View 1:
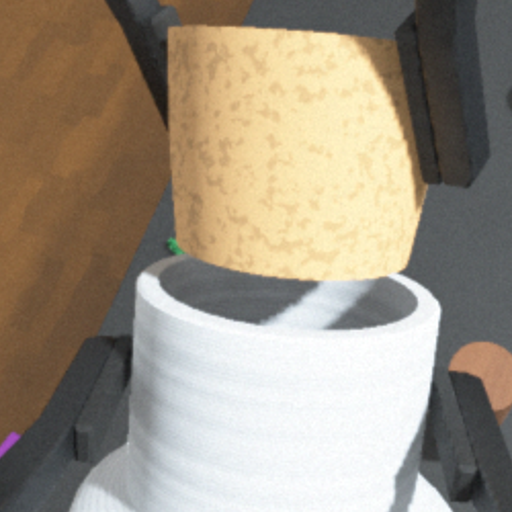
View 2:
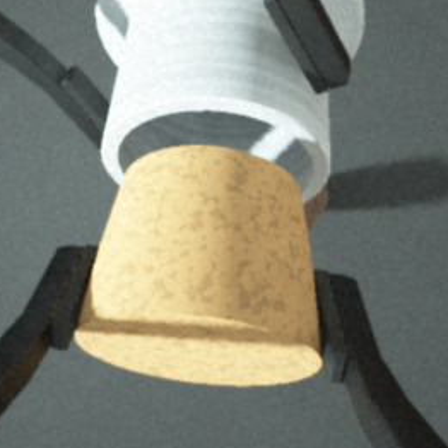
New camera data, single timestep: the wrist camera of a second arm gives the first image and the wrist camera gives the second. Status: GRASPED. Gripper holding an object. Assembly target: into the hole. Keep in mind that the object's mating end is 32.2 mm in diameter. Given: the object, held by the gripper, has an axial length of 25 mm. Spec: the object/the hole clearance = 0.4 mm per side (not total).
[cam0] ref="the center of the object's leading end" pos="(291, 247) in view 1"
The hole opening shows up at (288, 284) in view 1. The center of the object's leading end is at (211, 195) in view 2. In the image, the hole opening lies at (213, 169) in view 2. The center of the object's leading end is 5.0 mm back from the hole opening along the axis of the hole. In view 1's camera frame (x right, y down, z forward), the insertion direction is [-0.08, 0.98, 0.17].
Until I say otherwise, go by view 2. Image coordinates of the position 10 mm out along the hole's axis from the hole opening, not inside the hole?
(208, 222)
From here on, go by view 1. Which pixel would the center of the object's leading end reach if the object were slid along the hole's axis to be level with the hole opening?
(288, 284)
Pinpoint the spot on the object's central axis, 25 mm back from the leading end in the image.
(310, 45)
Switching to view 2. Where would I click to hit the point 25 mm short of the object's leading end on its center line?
(196, 351)
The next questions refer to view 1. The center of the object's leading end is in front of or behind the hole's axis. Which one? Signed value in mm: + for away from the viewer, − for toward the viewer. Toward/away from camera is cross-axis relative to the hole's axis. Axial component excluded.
0
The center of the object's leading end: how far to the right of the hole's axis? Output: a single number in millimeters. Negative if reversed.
0
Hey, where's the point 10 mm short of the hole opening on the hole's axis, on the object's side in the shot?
(295, 208)
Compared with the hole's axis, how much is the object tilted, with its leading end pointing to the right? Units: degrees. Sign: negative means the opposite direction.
0
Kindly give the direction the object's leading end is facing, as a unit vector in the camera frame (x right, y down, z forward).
[-0.08, 0.98, 0.17]
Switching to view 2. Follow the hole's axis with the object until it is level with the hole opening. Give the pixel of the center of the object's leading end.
(213, 169)
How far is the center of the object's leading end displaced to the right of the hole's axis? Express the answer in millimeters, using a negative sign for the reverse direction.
0
